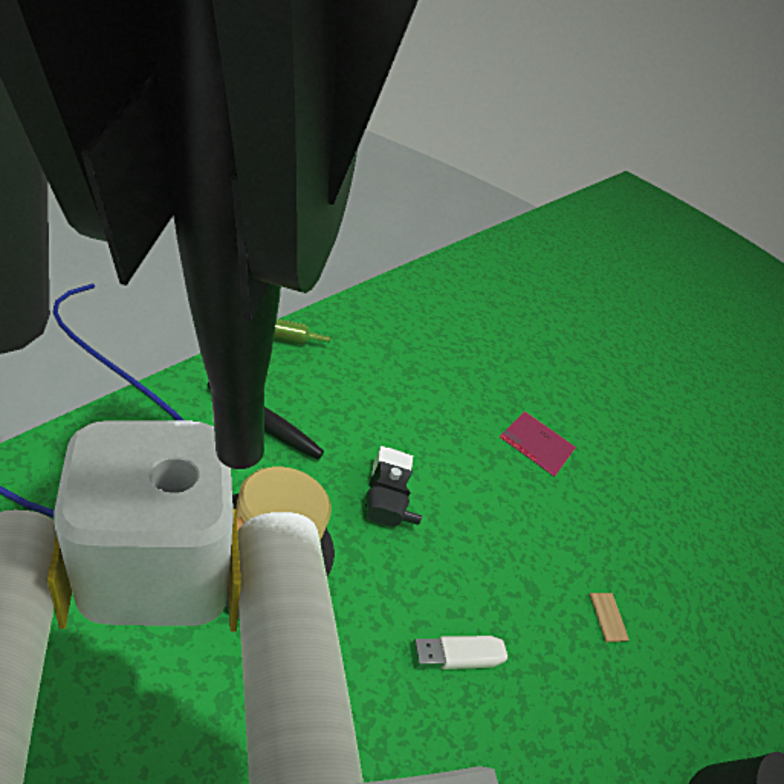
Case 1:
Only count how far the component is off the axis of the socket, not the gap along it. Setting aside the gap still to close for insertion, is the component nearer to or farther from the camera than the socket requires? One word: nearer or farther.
nearer

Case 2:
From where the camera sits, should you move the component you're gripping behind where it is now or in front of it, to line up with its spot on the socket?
Behind

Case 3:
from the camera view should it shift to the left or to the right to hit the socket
to the left

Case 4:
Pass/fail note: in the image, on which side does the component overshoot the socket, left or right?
Right

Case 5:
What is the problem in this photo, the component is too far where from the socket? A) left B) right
B

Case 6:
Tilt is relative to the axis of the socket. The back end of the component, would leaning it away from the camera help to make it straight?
Yes

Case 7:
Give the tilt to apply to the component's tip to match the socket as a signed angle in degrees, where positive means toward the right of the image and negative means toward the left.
-4°

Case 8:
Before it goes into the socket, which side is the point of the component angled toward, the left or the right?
It's angled toward the right.
